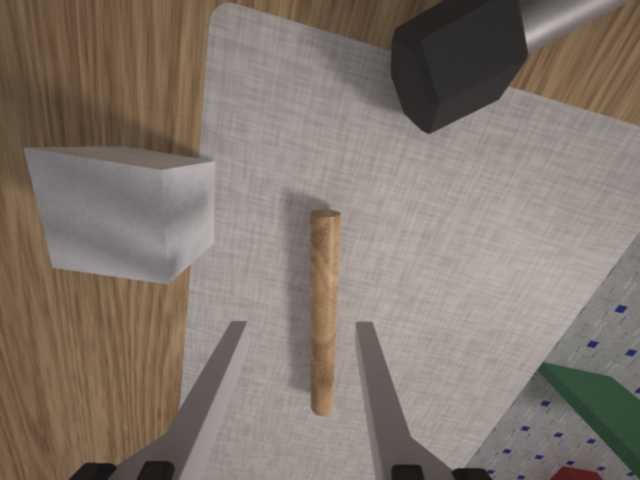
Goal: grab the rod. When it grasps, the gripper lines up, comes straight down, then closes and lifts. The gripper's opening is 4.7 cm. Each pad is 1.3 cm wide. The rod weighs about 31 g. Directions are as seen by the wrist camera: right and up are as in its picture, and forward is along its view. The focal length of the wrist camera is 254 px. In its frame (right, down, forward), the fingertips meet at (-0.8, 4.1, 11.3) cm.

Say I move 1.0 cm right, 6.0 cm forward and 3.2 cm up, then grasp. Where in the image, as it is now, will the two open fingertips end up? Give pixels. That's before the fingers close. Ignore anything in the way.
(288, 253) and (357, 253)

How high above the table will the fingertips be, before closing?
0.9 cm

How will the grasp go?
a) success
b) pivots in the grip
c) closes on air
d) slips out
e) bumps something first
a
